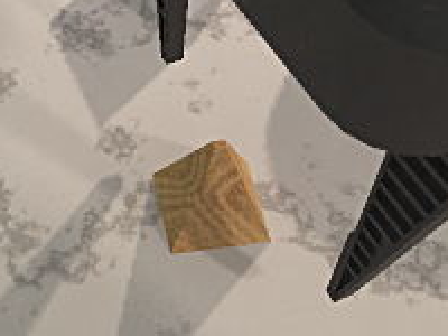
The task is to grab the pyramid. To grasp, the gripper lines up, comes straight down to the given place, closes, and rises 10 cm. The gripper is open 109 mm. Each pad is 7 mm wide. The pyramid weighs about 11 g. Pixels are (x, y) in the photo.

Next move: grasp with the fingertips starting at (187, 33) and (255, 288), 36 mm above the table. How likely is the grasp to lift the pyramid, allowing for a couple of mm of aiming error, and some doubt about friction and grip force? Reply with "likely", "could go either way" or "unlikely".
could go either way
